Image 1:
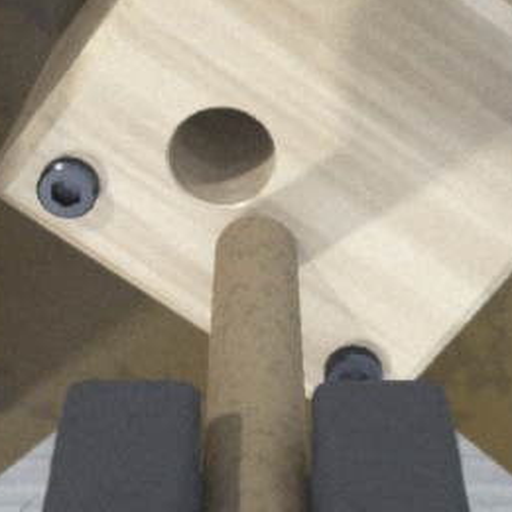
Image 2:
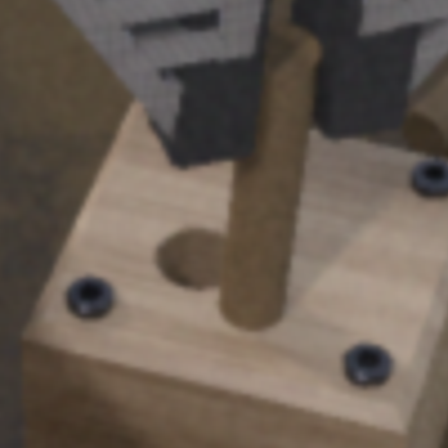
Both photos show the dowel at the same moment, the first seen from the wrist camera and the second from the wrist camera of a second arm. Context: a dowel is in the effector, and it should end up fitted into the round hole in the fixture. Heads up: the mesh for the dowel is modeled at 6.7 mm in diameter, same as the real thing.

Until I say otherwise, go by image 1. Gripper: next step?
Swing the dowel's rear end 3 degrees to the left, pivoting on its leading end. Shift the dowel 3.6 mm to the left and 8.0 mm toward the viewer. Then guide it straight in.
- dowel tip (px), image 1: [256, 252]
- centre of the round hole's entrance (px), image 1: [222, 158]
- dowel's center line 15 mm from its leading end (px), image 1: [256, 368]
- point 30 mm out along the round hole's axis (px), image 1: [187, 395]
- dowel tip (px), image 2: [251, 306]
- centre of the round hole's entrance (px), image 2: [199, 257]
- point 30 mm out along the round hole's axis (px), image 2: [206, 36]
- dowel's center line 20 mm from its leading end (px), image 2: [269, 165]
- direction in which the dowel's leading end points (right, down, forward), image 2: [-0.08, 0.64, 0.76]
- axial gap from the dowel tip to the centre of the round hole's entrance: 0.3 mm
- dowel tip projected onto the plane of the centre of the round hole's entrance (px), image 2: [251, 308]
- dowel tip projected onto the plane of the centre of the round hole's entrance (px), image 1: [256, 250]
